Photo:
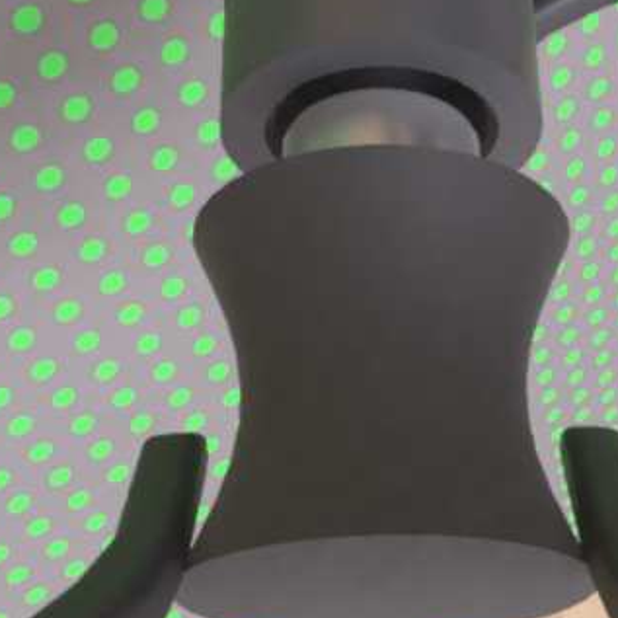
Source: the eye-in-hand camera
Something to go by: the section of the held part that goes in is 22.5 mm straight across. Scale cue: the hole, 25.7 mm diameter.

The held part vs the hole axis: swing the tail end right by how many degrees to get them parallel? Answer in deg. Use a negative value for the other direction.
+0.6
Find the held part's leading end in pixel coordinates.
(381, 142)
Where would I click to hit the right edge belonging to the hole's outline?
(490, 133)
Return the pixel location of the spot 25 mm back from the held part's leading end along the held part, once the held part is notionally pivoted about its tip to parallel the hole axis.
(386, 341)
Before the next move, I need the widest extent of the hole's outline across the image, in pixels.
217
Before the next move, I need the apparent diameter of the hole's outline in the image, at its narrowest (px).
118
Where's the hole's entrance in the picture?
(382, 135)
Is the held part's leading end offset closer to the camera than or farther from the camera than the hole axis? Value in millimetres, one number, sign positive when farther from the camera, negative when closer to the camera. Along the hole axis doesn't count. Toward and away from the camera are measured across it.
-3
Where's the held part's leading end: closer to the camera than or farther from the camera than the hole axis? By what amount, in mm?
3 mm closer
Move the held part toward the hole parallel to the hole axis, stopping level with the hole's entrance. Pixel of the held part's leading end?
(380, 122)
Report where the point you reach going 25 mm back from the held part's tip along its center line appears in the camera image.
(383, 340)
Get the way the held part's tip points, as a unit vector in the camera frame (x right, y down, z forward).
[-0.03, -0.89, 0.45]
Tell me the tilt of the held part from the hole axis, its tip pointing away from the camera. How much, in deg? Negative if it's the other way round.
+0.5
